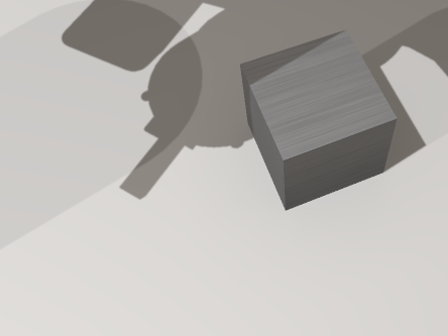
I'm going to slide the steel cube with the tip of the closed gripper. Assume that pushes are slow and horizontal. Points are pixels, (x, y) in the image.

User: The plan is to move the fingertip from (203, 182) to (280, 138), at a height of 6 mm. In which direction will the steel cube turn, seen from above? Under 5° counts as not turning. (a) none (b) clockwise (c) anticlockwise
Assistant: b
